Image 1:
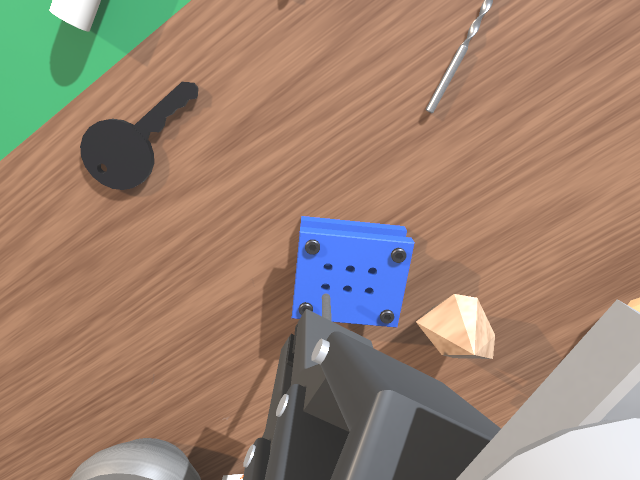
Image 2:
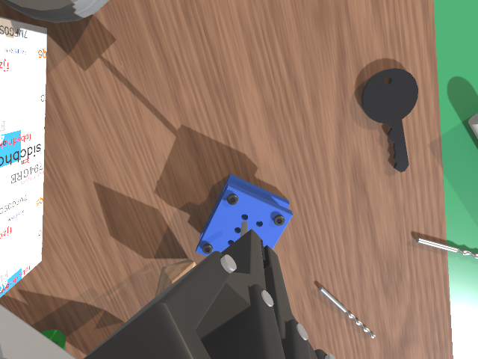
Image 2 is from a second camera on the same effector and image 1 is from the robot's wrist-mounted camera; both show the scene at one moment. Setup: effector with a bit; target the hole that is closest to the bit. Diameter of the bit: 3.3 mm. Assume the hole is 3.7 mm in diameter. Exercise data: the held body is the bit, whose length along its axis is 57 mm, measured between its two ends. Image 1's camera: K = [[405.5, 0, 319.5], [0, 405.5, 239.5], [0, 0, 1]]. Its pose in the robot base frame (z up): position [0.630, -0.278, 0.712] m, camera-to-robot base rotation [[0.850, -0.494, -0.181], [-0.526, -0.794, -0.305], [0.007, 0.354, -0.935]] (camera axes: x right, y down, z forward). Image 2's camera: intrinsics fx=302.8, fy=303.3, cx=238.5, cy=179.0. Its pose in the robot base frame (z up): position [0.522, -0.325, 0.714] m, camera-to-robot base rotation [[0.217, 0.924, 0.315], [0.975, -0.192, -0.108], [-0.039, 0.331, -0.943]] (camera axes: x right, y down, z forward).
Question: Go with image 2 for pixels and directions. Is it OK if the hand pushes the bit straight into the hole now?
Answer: Yes. It's lined up and straight, so slide it straight in.
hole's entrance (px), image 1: [325, 287]
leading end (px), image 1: [325, 296]
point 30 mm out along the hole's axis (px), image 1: [327, 329]
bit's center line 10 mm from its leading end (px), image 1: [326, 310]
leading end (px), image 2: [244, 223]
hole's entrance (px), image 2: [244, 217]
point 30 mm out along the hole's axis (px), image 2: [243, 247]
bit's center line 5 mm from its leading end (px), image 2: [244, 228]
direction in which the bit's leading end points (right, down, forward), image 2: [0.04, -0.33, 0.94]
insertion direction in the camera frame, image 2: [0.04, -0.33, 0.94]
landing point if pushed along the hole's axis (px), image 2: [244, 217]
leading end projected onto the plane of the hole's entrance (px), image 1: [325, 287]
